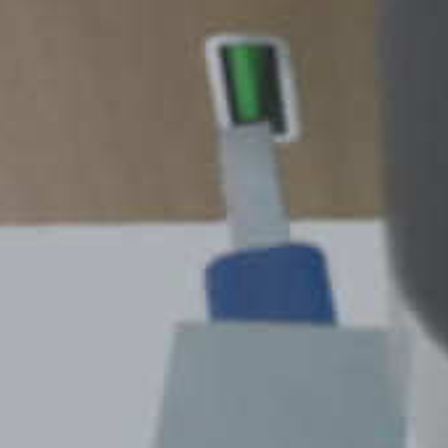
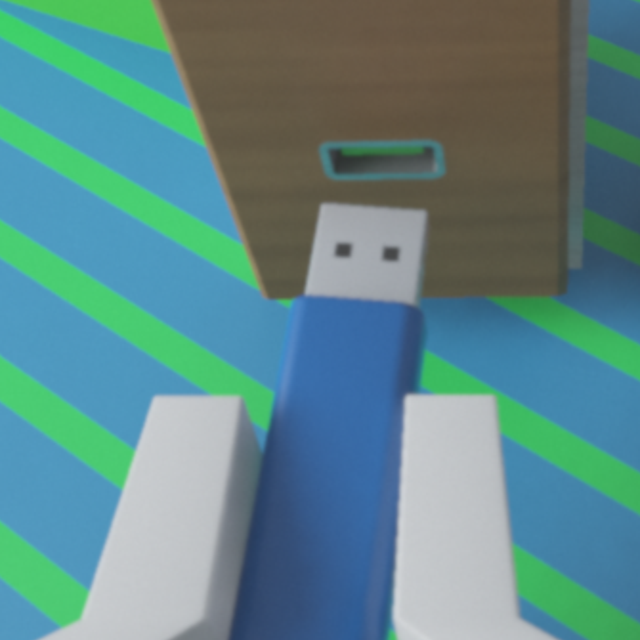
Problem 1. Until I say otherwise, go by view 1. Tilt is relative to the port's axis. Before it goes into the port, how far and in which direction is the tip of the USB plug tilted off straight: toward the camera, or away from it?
3° toward the camera

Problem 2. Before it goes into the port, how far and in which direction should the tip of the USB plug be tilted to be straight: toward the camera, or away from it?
3° away from the camera

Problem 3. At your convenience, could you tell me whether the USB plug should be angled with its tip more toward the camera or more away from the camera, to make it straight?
Away

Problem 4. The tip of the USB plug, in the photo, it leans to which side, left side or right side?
left

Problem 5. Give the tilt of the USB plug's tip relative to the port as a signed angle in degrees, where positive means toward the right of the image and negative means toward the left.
-11°

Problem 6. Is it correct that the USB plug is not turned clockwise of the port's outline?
No

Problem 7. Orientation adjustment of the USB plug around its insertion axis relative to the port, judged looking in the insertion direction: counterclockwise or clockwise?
counterclockwise
